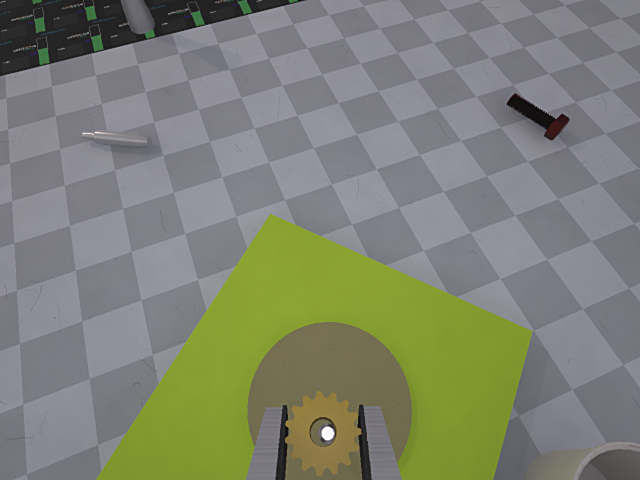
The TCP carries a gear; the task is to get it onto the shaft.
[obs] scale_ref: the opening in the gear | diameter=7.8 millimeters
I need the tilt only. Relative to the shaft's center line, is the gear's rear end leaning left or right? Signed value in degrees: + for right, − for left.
0
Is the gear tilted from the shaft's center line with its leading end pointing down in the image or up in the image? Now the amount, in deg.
0°
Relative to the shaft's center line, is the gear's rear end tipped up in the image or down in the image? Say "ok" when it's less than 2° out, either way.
ok
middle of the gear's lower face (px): [322, 433]
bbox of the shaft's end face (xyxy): [322, 427, 333, 439]
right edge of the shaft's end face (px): [333, 433]
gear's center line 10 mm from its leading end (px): [322, 432]
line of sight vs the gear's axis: 2°
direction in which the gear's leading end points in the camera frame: [0.00, 0.46, 0.89]
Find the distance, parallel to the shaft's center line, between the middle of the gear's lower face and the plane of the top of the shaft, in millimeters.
Unclear when looking along the axis: roughly 0 to 9 mm. A side view would help.
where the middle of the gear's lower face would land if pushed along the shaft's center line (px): [322, 433]
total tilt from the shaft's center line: 0°
